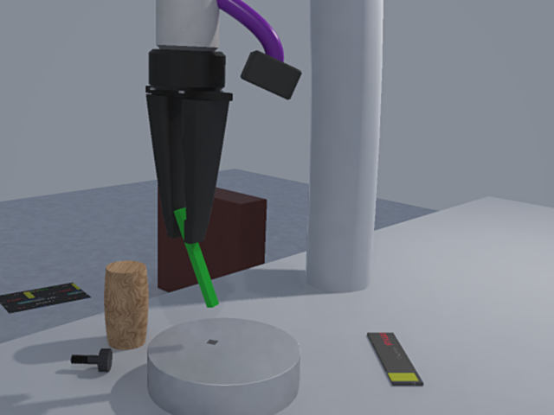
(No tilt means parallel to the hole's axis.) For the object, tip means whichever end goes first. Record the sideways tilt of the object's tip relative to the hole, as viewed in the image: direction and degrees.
Right, 20°
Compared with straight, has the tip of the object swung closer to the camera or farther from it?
closer
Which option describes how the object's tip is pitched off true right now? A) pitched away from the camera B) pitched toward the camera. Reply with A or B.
B
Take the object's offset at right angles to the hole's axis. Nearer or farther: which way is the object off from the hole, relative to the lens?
Farther
